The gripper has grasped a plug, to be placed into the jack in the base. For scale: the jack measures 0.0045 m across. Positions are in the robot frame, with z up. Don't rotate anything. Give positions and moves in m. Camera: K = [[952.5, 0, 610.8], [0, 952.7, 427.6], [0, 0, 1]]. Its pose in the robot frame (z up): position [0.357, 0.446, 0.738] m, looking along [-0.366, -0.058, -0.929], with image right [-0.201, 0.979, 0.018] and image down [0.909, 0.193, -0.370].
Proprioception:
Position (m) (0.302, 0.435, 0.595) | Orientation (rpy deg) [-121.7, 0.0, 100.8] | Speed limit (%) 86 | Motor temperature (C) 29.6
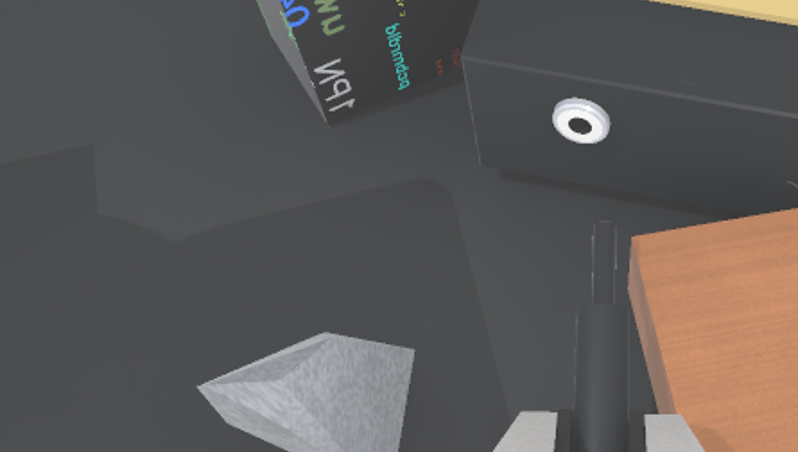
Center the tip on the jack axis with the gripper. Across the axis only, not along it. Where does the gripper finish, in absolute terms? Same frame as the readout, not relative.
(0.302, 0.426, 0.595)
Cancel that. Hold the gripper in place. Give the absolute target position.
(0.302, 0.435, 0.595)
